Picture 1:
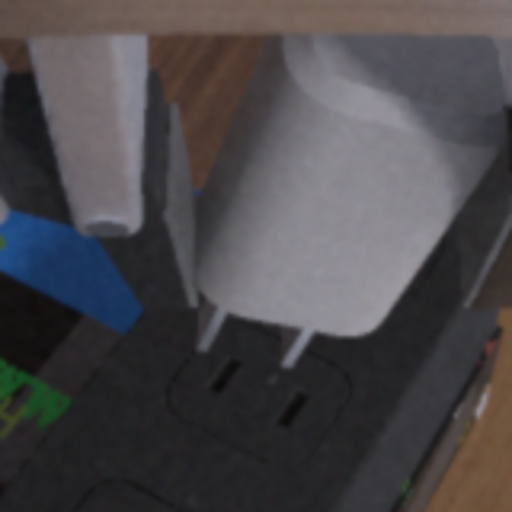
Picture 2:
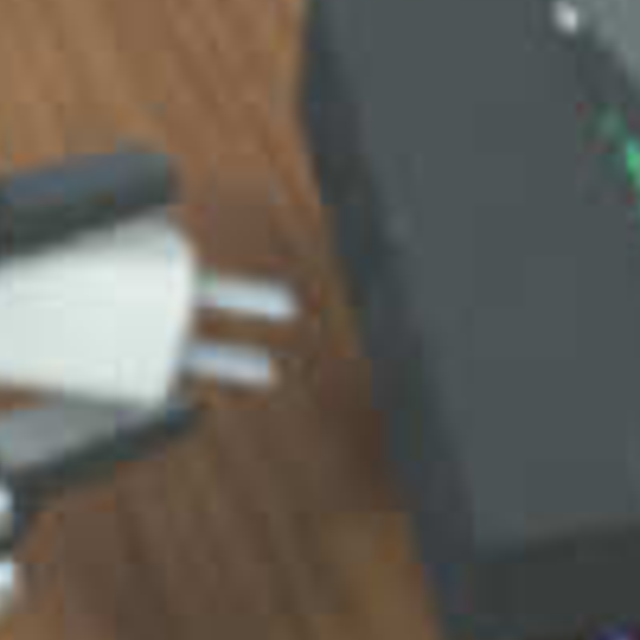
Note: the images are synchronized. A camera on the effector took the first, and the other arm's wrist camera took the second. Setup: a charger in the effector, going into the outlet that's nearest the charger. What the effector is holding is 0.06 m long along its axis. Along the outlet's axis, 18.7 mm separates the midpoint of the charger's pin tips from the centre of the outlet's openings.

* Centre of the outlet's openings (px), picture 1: (258, 390)
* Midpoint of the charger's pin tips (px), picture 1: (244, 341)
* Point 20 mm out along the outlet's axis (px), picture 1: (254, 318)
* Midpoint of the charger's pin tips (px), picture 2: (279, 336)
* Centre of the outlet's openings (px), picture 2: (379, 303)
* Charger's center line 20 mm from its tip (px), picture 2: (169, 317)
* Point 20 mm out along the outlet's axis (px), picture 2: (268, 319)
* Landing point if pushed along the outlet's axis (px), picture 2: (384, 321)
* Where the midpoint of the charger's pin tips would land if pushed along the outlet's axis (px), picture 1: (248, 407)
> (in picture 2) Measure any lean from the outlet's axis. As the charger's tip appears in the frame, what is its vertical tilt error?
Tip tilted down
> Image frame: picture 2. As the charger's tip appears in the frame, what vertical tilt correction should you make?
Tip tilted up
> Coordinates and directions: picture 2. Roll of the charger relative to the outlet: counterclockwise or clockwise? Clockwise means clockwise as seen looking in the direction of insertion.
Counterclockwise
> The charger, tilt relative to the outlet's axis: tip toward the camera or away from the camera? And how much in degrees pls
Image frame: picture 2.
11° away
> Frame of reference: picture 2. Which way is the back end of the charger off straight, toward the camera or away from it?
Toward the camera, by 11°.
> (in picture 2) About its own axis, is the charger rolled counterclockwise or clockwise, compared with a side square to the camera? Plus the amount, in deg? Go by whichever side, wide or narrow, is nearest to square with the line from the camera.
Can't tell exactly from this view: somewhere between 51° clockwise and 16° clockwise. A closer look or another angle would help.
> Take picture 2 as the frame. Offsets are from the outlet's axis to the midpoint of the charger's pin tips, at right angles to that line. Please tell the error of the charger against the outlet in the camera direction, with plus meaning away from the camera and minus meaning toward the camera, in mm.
-1.8 mm
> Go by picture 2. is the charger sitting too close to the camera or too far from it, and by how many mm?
too close to the camera, 1.8 mm
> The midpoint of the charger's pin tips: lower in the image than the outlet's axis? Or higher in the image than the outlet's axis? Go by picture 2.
Lower
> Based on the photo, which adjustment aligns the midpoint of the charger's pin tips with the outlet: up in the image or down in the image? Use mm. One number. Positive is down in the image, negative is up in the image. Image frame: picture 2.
-3.0
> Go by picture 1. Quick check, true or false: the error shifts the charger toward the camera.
True
